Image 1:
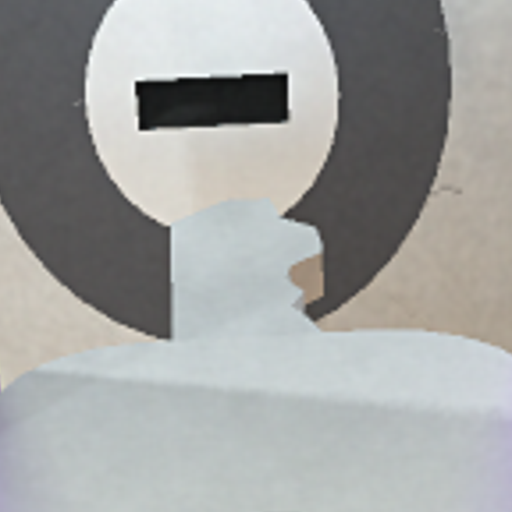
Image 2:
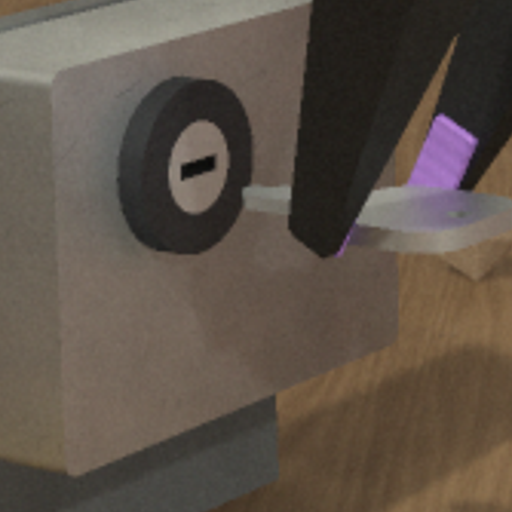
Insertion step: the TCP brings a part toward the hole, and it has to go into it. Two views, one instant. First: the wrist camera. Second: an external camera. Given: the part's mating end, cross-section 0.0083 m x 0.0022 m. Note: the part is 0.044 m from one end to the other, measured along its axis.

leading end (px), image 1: [247, 221]
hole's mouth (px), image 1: [212, 101]
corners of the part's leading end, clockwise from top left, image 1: [223, 200], [269, 198], [271, 241], [226, 243]
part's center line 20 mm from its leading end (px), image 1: [261, 373]
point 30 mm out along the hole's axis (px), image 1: [225, 311]
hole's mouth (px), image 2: [198, 167]
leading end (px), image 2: [247, 194]
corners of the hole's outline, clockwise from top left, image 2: [180, 164], [216, 153], [216, 169], [181, 180]
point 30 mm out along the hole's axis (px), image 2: [356, 189]
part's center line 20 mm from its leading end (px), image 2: [353, 209]
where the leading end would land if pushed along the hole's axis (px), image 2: [205, 187]
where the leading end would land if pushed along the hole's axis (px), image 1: [243, 169]
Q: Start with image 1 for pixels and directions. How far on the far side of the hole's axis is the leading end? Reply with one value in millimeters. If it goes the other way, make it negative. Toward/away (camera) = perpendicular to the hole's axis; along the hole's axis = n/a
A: 3.6
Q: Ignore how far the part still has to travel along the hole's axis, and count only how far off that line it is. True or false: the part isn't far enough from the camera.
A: False
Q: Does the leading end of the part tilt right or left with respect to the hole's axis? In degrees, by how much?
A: 0.0°
